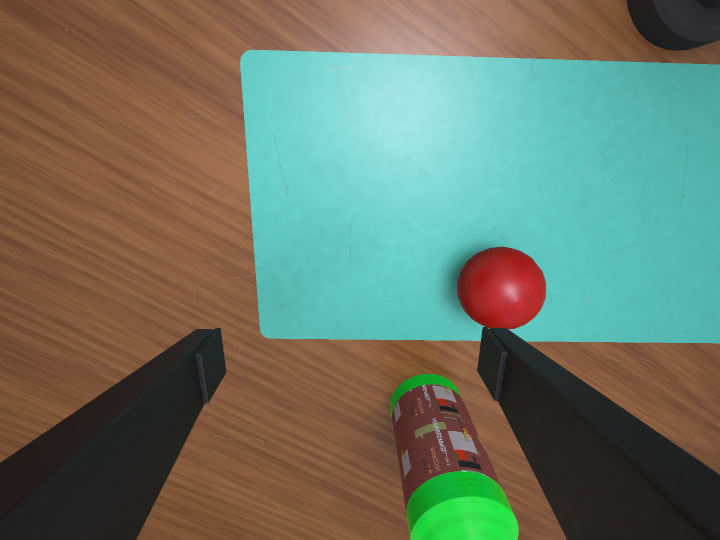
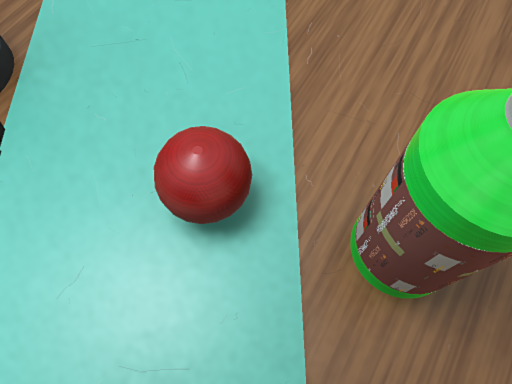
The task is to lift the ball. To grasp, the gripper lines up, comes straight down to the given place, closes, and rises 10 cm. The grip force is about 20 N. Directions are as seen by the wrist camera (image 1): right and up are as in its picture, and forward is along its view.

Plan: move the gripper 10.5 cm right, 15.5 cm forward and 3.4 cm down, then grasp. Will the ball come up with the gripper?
No

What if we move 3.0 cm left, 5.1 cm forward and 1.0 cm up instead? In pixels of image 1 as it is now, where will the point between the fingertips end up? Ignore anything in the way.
(288, 302)

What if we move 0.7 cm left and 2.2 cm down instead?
(328, 420)
